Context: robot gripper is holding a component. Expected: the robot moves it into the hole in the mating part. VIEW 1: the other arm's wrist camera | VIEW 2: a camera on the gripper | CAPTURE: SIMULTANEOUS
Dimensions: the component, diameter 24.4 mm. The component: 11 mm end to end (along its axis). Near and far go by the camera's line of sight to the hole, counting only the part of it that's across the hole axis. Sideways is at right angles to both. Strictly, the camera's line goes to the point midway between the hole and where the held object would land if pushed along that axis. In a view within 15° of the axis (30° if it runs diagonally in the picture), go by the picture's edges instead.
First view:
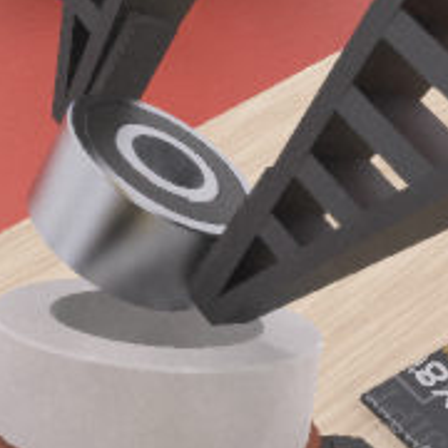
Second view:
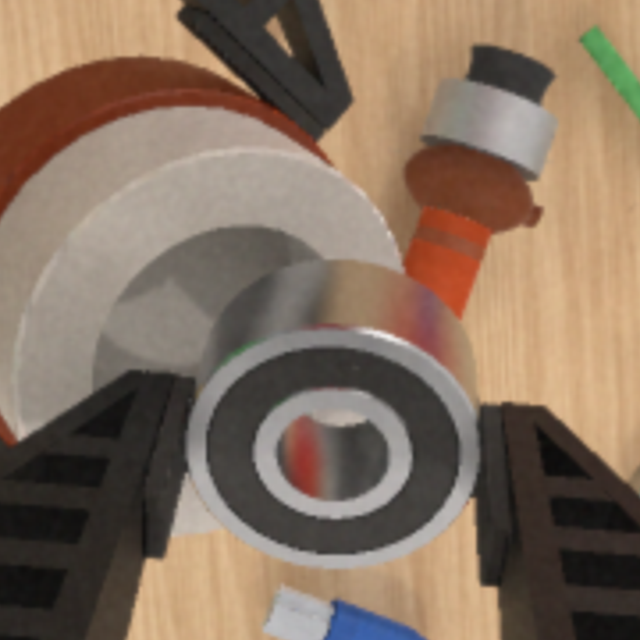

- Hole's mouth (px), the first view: (157, 315)
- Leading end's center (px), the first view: (122, 238)
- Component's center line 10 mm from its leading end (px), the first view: (163, 170)
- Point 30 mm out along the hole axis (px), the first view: (182, 34)
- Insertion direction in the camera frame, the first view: [-0.09, 0.93, 0.36]
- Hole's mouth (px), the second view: (225, 355)
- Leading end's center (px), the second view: (339, 382)
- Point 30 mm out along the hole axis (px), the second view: (397, 531)
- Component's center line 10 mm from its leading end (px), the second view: (333, 447)
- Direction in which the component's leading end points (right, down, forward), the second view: [0.01, -0.54, 0.84]
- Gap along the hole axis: 7.4 mm
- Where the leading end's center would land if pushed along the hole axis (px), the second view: (300, 346)
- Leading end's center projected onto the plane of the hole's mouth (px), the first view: (118, 299)
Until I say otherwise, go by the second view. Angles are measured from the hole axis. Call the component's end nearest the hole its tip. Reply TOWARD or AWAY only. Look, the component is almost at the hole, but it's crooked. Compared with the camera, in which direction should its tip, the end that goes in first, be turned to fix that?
TOWARD
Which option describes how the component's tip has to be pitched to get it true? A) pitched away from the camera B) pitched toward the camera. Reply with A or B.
B
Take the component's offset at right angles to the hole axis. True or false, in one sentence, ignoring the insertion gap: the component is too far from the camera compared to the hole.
True, it is too far from the camera.
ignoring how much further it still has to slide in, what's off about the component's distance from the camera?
it's too far
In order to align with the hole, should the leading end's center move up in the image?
No
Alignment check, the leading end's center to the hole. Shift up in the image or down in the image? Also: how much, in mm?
Down, 5.3 mm
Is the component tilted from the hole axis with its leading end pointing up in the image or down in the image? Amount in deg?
Up, 25.8°
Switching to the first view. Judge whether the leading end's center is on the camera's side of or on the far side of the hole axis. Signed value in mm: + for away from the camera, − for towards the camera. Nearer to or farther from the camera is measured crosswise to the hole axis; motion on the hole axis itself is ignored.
5.9
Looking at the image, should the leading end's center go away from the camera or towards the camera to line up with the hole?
Towards
